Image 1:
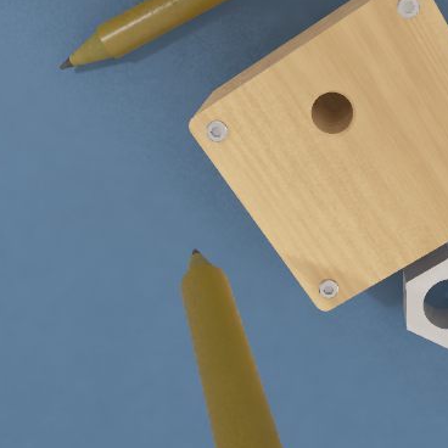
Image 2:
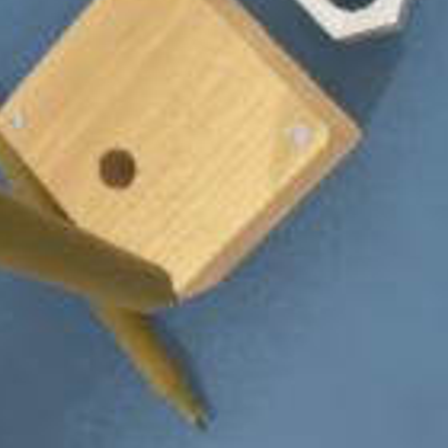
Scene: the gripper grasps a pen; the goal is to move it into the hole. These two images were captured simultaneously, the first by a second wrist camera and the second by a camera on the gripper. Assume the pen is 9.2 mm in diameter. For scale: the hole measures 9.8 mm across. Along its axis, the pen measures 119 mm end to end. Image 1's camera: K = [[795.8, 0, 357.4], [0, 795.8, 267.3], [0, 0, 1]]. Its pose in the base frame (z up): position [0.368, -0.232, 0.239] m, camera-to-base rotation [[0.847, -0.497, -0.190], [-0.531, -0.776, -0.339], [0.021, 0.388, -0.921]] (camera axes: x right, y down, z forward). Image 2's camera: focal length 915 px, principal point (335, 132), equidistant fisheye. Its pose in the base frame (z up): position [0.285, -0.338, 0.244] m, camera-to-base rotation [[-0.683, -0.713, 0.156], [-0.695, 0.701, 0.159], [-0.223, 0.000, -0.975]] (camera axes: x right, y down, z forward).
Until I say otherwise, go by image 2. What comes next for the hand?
Tilt the pen's rear end 16° down in the image and 7° away from the camera, pivoting on its leading end. Shift the pen 29.0 mm up in the image and 21.4 mm away from the camera. Then guide it straight in.
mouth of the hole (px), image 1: (332, 113)
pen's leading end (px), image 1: (195, 250)
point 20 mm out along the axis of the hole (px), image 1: (331, 133)
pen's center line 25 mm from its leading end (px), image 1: (212, 313)
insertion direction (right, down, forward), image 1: [-0.02, -0.39, 0.92]
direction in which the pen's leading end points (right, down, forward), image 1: [-0.29, -0.48, 0.83]
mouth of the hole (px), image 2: (115, 170)
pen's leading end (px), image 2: (176, 298)
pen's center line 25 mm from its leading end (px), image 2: (127, 280)
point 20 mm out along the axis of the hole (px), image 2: (73, 173)
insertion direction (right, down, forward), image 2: [0.22, 0.00, 0.97]
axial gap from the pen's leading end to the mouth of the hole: 30.3 mm
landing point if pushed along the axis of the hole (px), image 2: (229, 275)
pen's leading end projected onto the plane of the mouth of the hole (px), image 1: (215, 205)
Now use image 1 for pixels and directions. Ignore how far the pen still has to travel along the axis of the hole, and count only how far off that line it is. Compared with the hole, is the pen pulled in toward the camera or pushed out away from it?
Pushed out
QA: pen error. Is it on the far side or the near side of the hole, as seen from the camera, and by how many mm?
Far side, 29.9 mm
